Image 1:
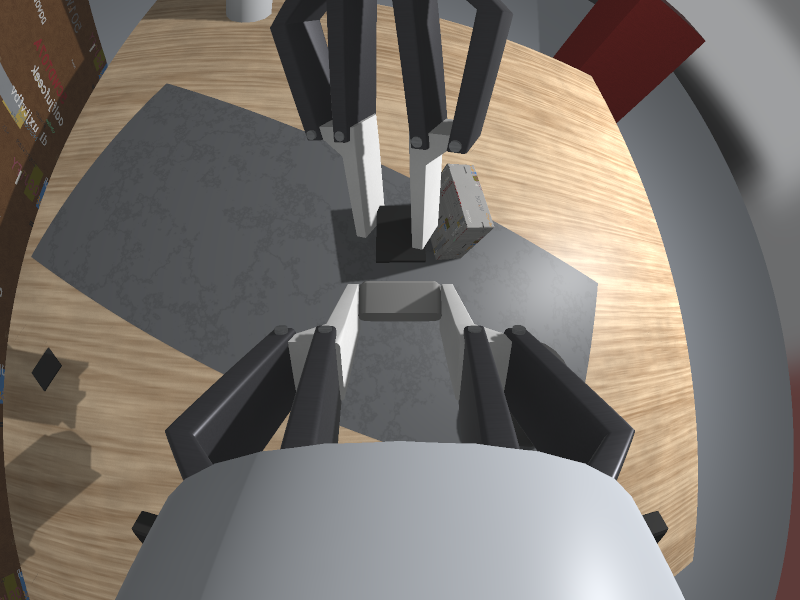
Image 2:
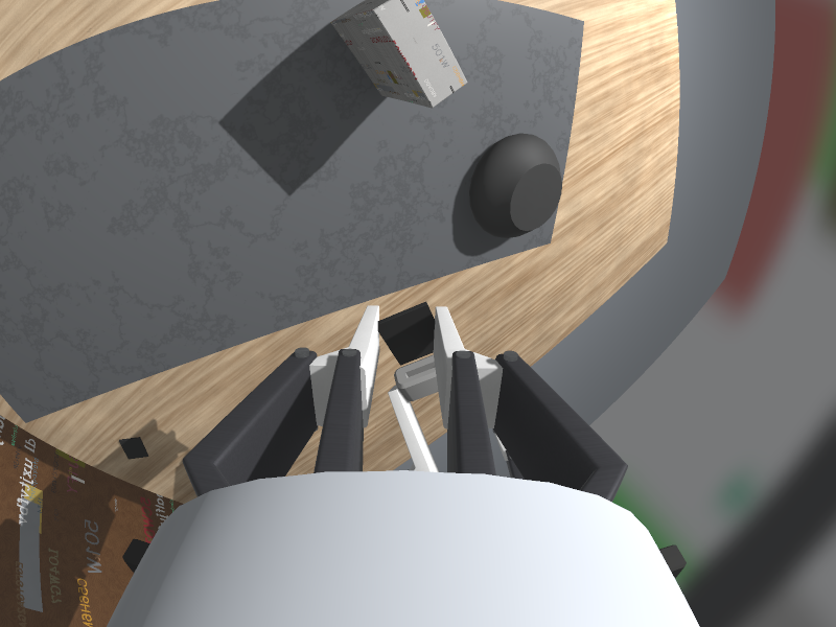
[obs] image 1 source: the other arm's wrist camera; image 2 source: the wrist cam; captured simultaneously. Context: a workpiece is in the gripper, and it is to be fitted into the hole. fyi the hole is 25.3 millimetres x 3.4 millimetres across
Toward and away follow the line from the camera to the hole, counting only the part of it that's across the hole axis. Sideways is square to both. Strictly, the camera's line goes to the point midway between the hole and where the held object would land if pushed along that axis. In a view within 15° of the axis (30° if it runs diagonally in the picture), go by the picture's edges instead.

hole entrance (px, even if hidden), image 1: [400, 284]
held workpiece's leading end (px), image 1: [400, 261]
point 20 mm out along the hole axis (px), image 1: [400, 246]
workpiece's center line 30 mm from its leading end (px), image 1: [400, 209]
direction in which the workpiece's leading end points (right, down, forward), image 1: [0.01, 0.95, -0.32]
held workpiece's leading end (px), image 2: [423, 355]
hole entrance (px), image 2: [429, 366]
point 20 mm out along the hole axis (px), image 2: [417, 343]
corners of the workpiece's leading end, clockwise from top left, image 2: [399, 362], [445, 344], [447, 347], [400, 365]
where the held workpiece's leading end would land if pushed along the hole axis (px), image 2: [429, 367]
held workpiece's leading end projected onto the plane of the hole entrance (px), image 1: [400, 283]

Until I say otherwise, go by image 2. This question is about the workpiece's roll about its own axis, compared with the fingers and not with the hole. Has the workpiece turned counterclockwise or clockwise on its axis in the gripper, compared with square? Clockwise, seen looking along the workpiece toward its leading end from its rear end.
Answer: counterclockwise

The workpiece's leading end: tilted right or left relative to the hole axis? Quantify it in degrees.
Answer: 0°

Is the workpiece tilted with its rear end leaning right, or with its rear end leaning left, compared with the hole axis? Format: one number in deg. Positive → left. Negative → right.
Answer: 0
